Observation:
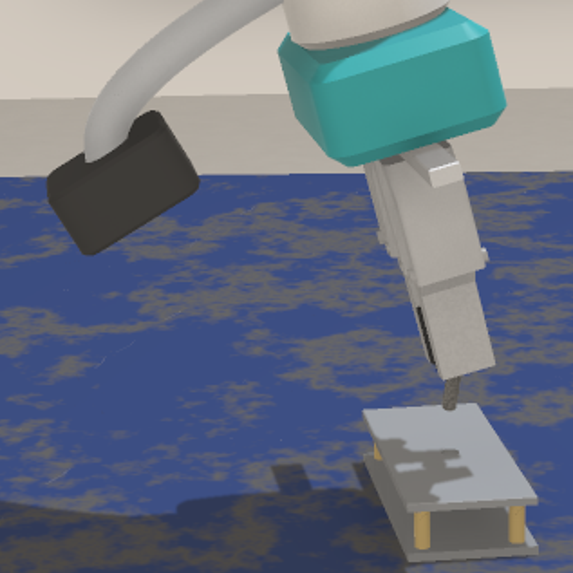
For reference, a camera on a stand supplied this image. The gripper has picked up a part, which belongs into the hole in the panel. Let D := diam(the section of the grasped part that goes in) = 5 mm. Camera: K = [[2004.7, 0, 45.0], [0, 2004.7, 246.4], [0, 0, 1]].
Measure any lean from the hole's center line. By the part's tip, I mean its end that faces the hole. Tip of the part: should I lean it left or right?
Right.
